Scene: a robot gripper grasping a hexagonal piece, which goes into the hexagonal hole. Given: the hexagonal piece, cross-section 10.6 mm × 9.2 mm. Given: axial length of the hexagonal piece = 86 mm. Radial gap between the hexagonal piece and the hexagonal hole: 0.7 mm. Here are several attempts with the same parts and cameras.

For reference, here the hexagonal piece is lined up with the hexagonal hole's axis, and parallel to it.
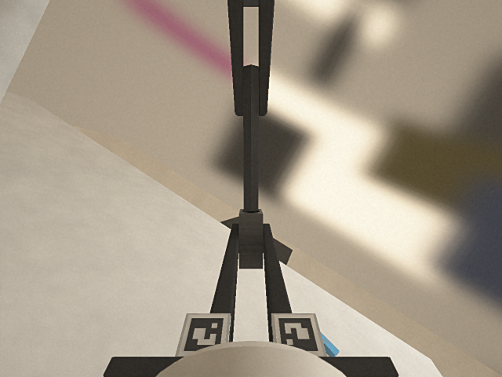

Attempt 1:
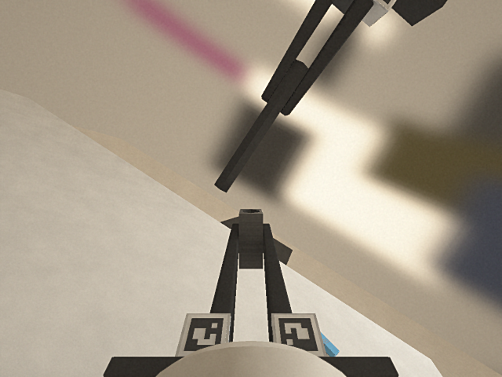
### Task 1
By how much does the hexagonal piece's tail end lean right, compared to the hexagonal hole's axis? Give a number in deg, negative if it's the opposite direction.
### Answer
34
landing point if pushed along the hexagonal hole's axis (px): (221, 211)
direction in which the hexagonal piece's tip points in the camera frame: [-0.56, 0.82, 0.14]

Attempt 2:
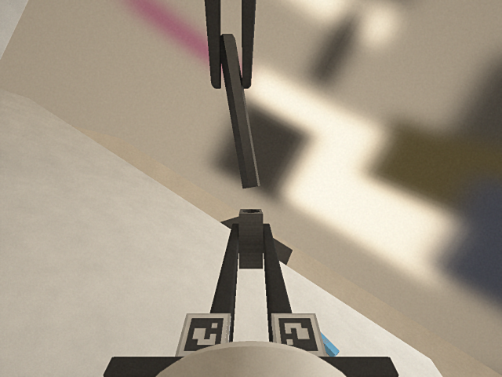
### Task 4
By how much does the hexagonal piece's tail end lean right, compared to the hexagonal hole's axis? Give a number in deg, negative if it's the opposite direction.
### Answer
-10
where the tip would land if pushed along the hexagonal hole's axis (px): (251, 214)
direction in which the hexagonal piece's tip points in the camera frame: [0.17, 0.99, 0.03]

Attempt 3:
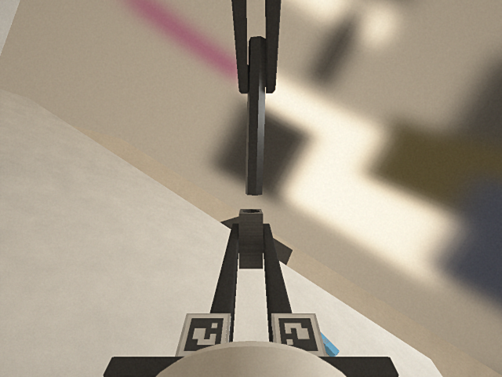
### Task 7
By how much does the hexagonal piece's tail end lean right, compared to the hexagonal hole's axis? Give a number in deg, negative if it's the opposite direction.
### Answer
1
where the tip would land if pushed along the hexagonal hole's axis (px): (253, 213)
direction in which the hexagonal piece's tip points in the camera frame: [-0.02, 0.99, 0.14]
